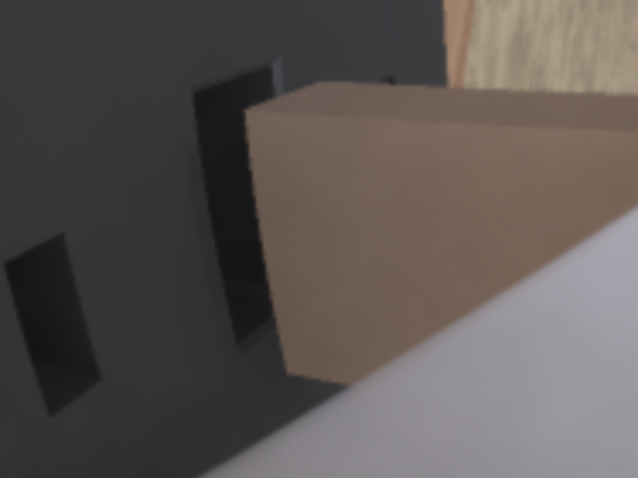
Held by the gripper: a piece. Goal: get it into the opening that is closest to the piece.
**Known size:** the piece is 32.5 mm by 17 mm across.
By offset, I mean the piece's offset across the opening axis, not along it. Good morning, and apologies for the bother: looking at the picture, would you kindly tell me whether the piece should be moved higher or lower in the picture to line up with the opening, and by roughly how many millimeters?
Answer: Higher, by 1.9 mm
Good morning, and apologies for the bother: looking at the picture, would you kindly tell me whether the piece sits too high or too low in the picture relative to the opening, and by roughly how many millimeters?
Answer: Too low, by 1.9 mm
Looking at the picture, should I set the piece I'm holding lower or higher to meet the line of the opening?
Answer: higher
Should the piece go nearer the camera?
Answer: No
